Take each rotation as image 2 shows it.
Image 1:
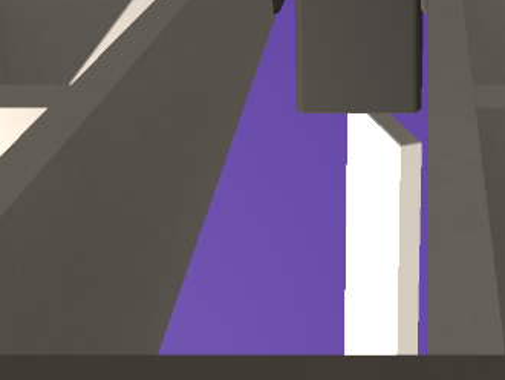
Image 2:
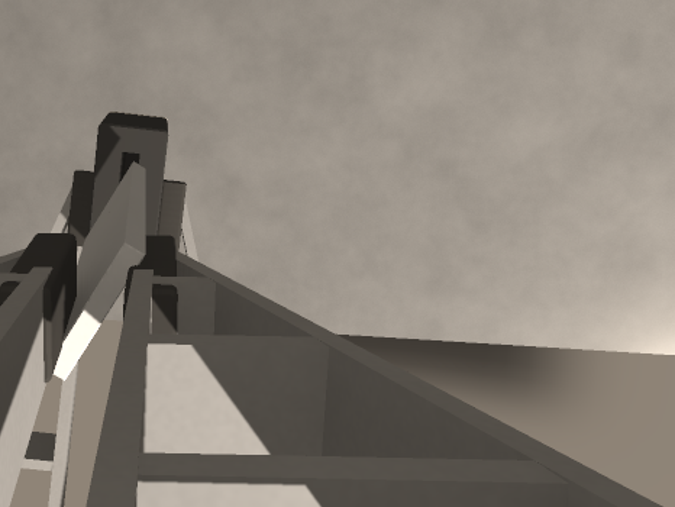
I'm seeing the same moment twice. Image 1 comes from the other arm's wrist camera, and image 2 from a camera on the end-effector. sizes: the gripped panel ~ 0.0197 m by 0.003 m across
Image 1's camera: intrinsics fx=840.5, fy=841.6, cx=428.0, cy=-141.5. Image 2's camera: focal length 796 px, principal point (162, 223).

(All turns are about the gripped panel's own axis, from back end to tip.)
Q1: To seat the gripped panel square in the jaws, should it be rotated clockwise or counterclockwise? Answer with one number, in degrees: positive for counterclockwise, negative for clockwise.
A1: 31
